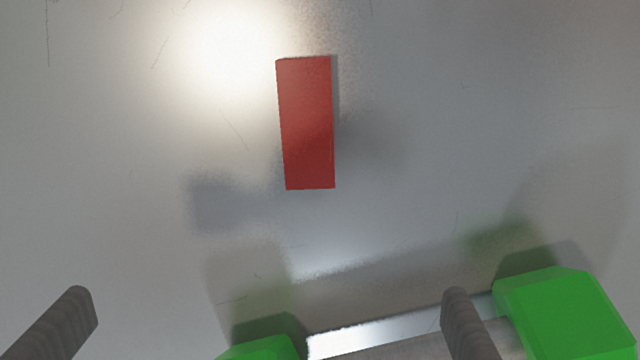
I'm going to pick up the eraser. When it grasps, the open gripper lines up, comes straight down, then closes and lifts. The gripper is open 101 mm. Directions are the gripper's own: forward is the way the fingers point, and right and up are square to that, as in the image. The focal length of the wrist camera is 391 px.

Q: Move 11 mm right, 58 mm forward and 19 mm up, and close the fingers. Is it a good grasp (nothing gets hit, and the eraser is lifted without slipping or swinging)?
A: Yes

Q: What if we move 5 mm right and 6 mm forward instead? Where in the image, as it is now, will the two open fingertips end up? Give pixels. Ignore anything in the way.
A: [121, 293] and [450, 294]
